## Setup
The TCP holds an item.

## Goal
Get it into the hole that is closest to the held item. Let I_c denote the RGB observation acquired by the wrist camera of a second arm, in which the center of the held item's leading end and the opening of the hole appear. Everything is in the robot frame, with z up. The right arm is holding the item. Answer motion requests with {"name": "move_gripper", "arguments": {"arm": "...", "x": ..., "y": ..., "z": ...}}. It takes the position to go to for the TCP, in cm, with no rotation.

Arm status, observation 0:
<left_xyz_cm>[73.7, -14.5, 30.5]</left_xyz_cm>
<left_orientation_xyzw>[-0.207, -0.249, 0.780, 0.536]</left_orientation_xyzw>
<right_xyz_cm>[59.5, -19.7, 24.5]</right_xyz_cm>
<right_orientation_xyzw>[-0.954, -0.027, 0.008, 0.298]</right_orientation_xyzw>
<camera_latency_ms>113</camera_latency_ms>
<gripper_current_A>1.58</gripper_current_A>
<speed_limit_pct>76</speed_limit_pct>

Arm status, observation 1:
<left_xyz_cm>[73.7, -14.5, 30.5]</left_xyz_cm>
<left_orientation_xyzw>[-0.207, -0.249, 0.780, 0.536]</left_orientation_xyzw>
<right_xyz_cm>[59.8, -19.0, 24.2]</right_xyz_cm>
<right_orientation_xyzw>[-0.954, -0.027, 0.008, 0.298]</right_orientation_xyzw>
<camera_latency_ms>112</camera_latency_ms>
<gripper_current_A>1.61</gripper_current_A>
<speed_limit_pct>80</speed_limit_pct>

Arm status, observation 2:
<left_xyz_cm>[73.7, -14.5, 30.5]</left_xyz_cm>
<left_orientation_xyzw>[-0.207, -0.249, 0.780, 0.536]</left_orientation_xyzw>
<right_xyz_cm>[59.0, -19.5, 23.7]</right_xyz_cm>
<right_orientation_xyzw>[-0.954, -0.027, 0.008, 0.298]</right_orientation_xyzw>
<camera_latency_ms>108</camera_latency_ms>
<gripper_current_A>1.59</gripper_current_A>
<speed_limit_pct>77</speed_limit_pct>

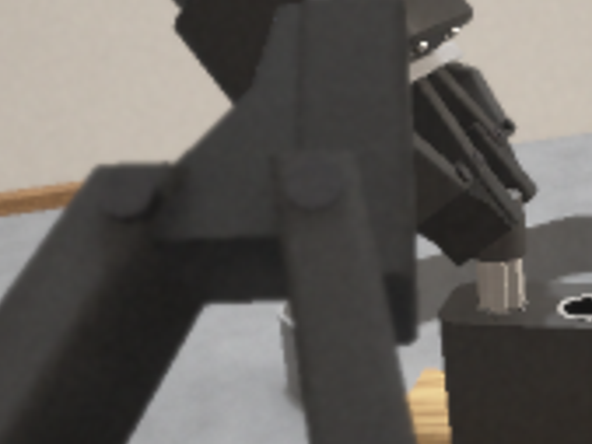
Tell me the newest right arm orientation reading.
[-0.954, -0.027, 0.008, 0.298]

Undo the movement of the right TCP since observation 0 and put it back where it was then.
{"name": "move_gripper", "arguments": {"arm": "right", "x": 59.5, "y": -19.7, "z": 24.5}}

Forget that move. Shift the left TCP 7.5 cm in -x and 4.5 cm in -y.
{"name": "move_gripper", "arguments": {"arm": "left", "x": 66.2, "y": -19.0, "z": 30.5}}
